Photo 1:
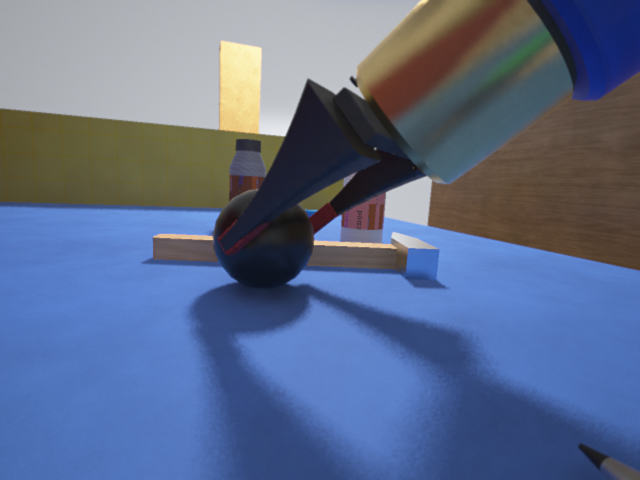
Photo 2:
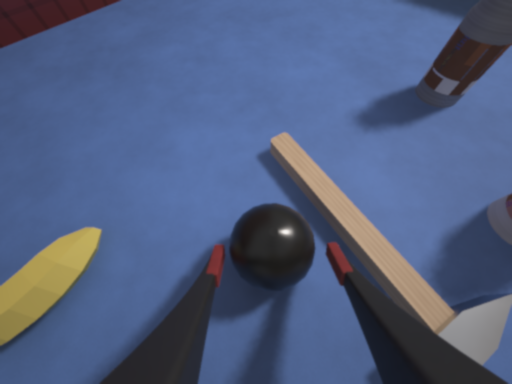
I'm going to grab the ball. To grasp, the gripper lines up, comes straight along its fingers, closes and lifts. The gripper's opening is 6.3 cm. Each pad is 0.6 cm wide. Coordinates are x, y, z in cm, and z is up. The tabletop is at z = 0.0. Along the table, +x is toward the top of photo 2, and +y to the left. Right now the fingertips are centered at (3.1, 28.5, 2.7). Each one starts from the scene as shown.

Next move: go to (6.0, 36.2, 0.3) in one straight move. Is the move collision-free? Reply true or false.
false

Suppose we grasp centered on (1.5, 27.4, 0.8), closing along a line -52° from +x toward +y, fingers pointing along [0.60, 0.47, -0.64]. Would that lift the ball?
No.

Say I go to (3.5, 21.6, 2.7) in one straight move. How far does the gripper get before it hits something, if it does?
About 0.3 cm

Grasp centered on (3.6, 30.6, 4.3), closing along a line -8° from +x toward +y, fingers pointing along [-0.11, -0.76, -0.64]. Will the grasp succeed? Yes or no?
No

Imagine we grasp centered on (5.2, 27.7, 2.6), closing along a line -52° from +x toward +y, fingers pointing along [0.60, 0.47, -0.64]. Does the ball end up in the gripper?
No.

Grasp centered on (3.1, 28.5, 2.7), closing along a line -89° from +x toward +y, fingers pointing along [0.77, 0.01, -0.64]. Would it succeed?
Yes

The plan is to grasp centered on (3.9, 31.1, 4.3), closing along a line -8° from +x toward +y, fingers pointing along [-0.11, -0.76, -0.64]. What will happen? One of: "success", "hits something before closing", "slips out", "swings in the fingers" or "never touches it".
never touches it

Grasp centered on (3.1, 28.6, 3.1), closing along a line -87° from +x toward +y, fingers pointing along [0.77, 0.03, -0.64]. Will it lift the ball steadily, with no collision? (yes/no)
yes

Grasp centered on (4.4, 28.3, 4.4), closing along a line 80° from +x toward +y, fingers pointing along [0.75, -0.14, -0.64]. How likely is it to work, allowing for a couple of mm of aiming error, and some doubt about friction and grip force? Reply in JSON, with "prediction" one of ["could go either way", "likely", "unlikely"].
{"prediction": "could go either way"}

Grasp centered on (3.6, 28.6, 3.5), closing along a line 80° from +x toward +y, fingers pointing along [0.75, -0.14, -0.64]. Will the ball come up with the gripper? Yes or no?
Yes

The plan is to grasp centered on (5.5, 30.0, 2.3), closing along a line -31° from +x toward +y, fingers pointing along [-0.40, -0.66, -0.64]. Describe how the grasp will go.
A finger catches its edge, and pushes it aside.

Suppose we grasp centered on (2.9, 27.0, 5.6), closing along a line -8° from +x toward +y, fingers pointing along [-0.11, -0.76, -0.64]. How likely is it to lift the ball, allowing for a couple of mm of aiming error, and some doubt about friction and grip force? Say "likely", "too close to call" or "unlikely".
unlikely
